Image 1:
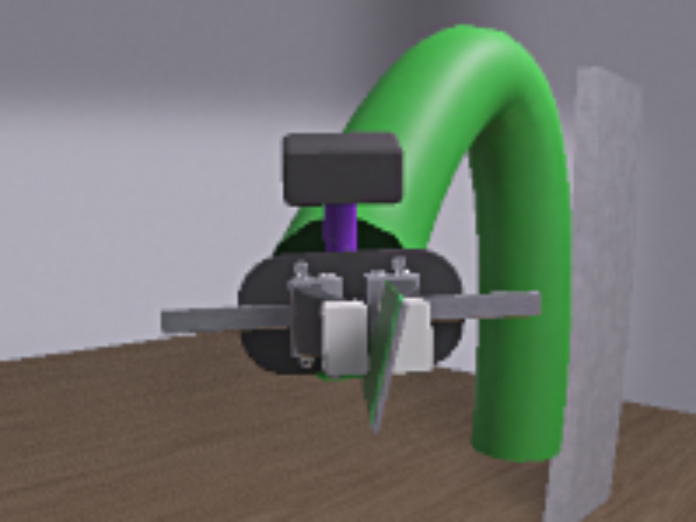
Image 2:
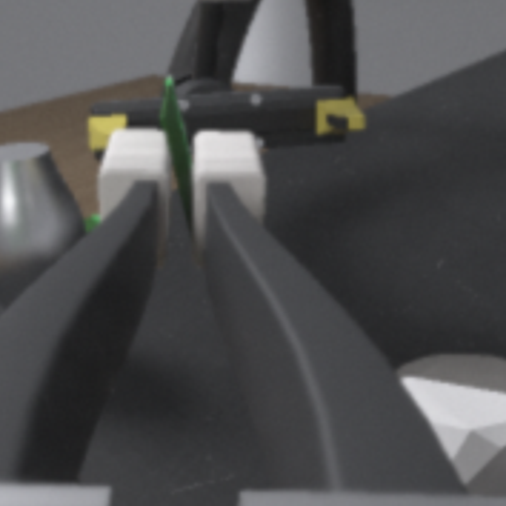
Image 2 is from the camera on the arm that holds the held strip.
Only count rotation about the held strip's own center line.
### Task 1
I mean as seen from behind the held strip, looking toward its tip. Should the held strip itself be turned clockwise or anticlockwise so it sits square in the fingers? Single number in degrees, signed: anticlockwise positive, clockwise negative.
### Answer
-15
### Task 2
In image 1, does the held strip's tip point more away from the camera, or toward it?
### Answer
Toward
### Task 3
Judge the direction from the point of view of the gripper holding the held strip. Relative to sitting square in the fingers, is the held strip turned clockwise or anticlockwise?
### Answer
Anticlockwise
